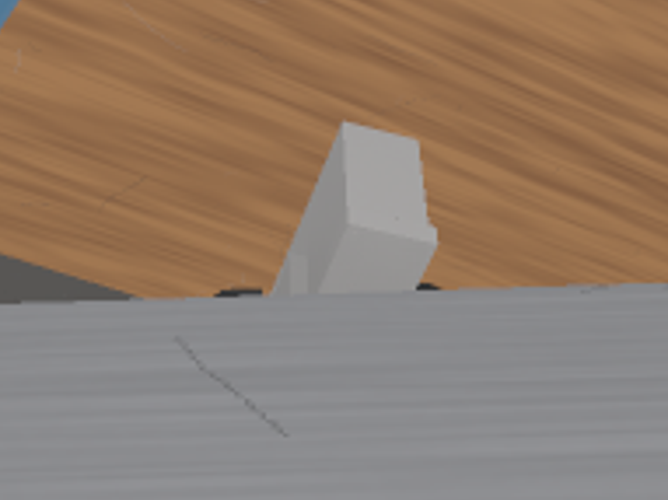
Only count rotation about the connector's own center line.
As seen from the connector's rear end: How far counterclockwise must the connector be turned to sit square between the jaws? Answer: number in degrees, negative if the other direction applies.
19
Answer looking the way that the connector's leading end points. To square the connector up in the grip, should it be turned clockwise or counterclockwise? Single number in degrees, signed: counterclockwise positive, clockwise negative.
19
